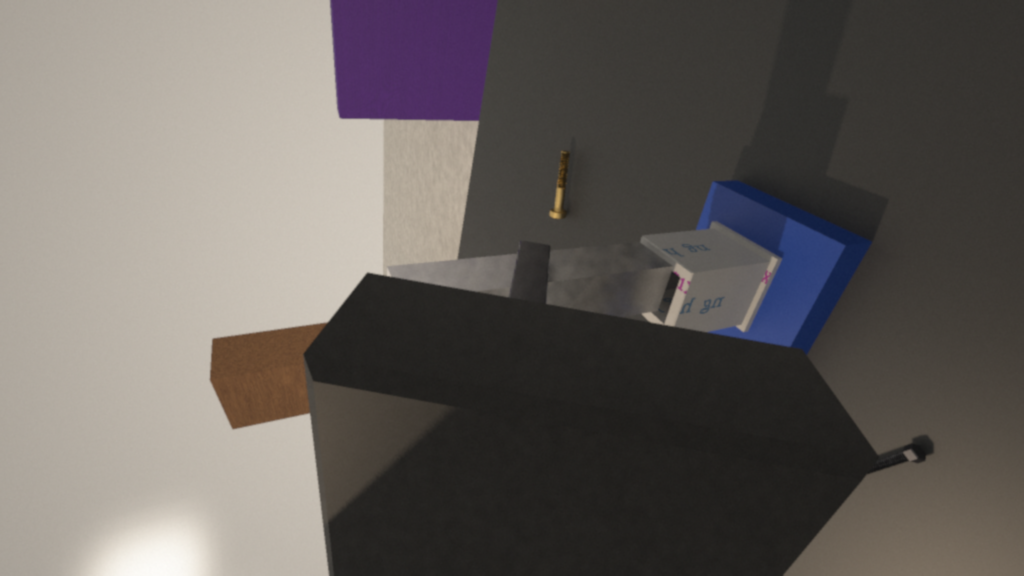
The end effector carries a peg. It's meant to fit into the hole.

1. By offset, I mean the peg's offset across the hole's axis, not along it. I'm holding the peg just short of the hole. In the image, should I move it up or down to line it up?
down

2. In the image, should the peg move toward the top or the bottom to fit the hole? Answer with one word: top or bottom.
bottom
